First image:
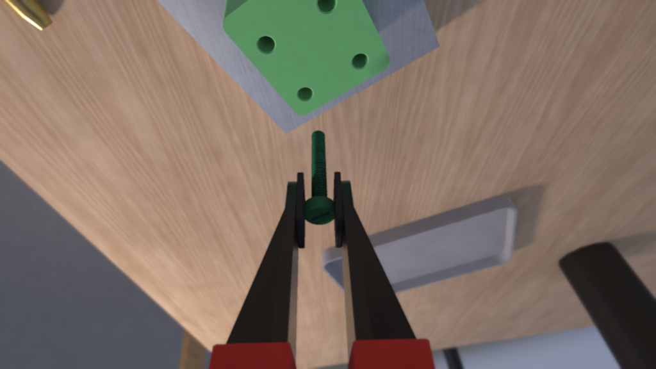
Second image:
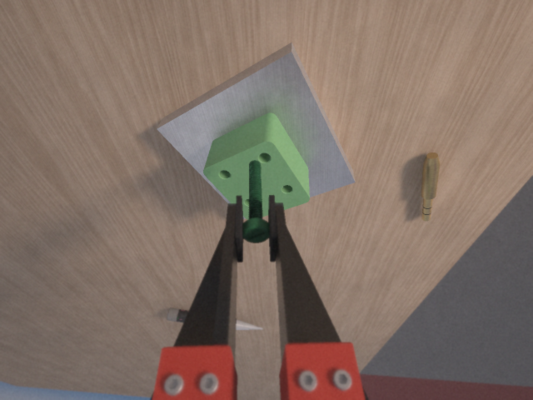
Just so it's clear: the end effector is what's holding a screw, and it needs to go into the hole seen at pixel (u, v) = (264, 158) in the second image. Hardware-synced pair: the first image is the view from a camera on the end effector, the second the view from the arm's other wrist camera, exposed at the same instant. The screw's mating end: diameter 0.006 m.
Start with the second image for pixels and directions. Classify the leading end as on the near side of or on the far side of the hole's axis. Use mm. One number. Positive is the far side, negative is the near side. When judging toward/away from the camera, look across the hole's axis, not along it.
-9.2

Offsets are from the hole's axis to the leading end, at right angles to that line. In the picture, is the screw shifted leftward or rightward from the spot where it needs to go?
It's shifted leftward.

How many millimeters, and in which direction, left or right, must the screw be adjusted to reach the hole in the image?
4.6 mm, right

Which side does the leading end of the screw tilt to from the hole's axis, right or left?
Left
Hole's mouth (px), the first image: [305, 94]
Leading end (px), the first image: [318, 135]
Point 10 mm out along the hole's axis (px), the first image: [307, 107]
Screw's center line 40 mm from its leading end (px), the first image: [319, 209]
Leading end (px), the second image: [254, 164]
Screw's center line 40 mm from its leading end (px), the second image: [256, 229]
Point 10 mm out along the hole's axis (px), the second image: [263, 170]
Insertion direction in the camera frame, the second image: [0.07, -0.74, 0.67]
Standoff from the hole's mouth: 16.9 mm
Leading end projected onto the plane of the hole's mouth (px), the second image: [257, 143]
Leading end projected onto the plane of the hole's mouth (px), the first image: [314, 111]
